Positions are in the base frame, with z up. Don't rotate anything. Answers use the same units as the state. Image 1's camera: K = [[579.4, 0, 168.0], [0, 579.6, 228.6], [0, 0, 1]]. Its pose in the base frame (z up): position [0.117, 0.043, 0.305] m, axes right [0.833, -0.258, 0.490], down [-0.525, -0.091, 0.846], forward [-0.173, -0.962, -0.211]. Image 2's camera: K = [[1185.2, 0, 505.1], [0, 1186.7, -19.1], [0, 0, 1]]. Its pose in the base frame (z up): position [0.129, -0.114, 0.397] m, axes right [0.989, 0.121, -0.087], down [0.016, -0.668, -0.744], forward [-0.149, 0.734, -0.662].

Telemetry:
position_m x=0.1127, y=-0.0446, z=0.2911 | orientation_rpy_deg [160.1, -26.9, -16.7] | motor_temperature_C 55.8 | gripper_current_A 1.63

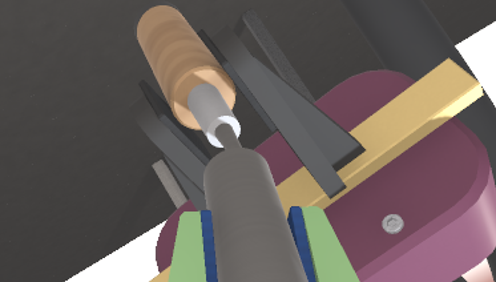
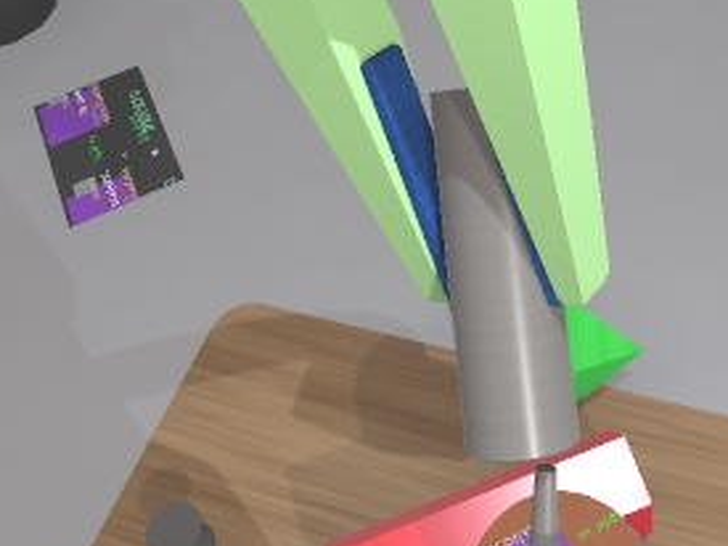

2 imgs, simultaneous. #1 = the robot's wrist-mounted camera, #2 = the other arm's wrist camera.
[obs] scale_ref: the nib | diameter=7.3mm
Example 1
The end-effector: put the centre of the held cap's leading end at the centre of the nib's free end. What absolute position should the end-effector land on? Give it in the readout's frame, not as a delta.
x=0.1149, y=-0.0454, z=0.2883
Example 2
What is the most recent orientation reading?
[160.1, -26.9, -16.7]
